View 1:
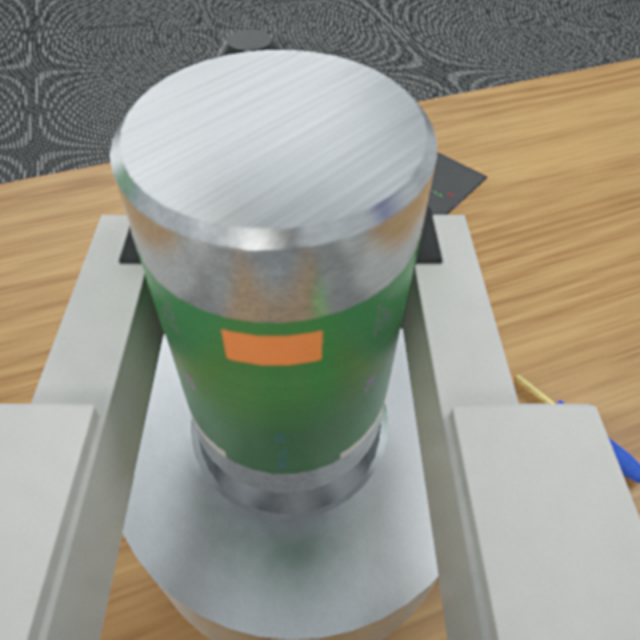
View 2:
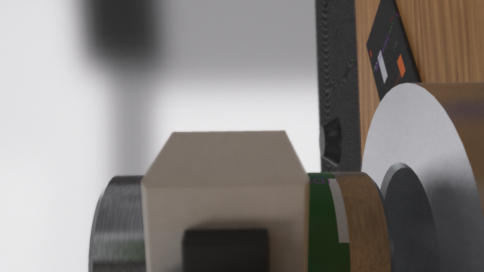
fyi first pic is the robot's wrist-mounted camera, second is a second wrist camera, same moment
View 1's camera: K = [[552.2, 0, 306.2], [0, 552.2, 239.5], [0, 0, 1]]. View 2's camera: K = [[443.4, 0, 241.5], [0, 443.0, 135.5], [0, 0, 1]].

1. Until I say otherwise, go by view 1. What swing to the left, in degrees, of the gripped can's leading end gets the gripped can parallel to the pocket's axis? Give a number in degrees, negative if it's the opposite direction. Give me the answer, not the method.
0
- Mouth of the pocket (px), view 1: (289,414)
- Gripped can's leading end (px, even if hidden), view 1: (288,398)
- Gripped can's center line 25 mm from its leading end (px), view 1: (285,351)
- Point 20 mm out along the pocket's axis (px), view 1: (288,381)
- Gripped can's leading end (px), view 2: (370,246)
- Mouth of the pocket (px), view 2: (402,244)
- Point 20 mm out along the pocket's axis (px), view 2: (349,245)
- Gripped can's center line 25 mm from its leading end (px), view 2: (303,247)
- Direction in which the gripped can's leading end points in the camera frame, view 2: [1.00, -0.01, 0.01]
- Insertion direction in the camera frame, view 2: [1.00, -0.01, 0.01]
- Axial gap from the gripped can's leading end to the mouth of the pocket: 12.3 mm
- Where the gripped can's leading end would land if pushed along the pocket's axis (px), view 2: (403,245)
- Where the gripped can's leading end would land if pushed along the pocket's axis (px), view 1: (289,417)
